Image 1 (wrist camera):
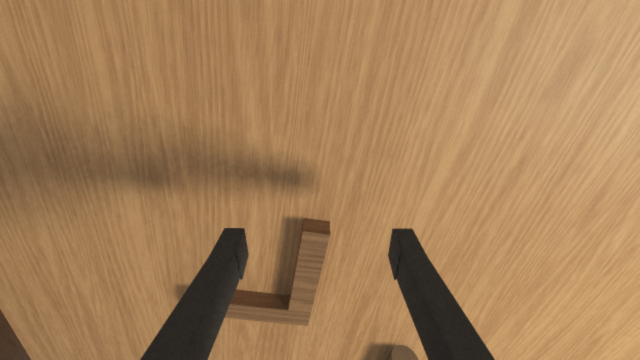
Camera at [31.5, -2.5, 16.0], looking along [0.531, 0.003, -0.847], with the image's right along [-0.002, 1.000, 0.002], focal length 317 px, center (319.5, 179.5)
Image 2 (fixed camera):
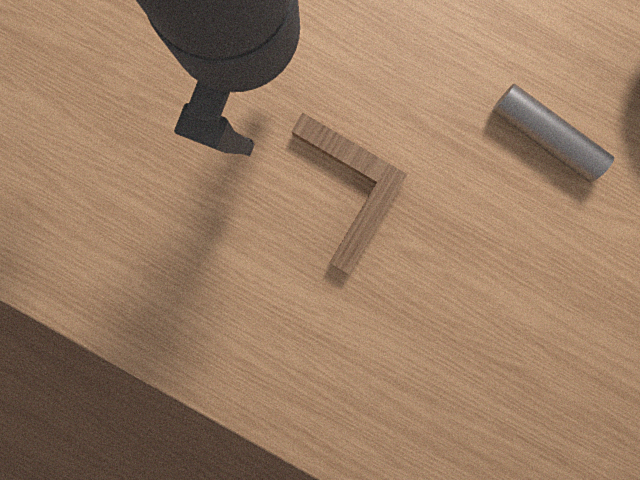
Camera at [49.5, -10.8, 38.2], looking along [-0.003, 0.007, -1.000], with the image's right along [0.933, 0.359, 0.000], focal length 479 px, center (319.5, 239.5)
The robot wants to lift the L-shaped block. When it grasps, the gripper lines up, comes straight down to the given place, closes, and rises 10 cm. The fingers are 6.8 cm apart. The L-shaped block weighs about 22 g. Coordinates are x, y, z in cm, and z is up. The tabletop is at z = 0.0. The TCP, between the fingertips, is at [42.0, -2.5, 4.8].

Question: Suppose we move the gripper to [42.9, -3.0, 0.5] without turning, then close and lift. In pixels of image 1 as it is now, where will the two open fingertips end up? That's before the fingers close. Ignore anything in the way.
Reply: [254, 203] and [366, 204]

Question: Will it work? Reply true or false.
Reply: false

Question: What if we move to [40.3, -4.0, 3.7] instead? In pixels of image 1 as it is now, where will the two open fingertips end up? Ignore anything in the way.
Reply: [215, 199] and [358, 199]

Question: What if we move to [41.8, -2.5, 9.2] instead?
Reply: [222, 325] and [413, 325]
